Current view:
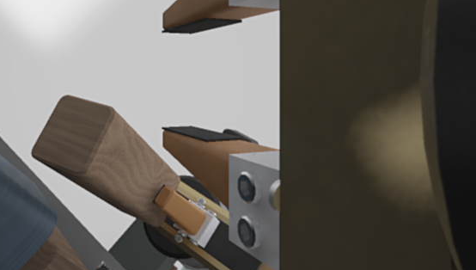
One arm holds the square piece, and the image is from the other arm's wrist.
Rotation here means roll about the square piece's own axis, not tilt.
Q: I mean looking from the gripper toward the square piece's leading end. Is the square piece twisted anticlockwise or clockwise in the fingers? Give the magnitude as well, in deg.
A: Clockwise, 12.0°
